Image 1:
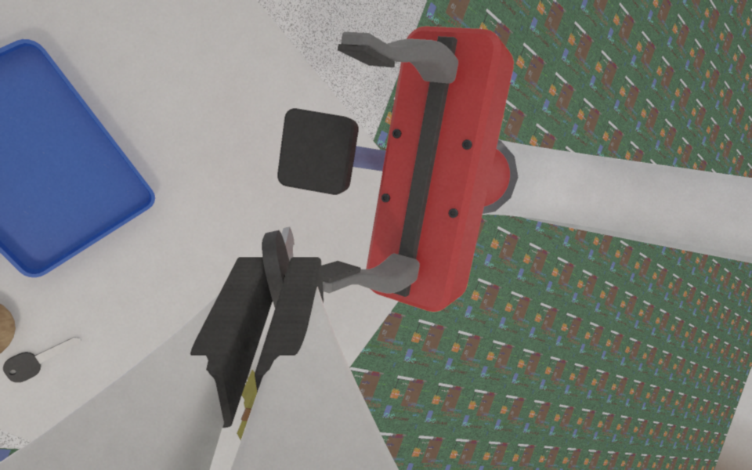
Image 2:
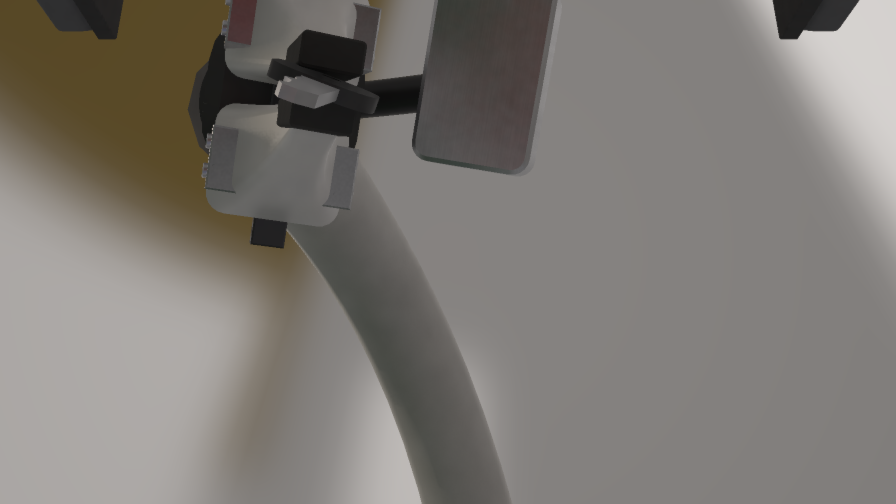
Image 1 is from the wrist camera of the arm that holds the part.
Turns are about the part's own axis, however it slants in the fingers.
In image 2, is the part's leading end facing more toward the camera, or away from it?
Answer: toward
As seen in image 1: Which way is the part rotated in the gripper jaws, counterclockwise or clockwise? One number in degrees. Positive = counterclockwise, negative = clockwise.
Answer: 11.1
